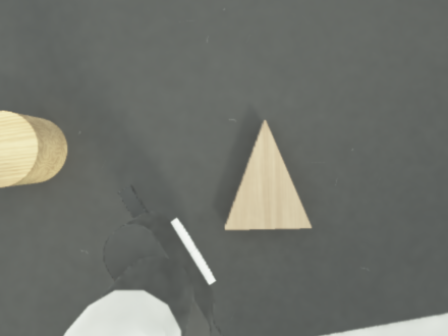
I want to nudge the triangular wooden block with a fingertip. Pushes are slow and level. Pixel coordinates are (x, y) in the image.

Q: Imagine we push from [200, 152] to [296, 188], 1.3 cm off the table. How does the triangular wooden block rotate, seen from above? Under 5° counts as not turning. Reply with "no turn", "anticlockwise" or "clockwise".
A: clockwise
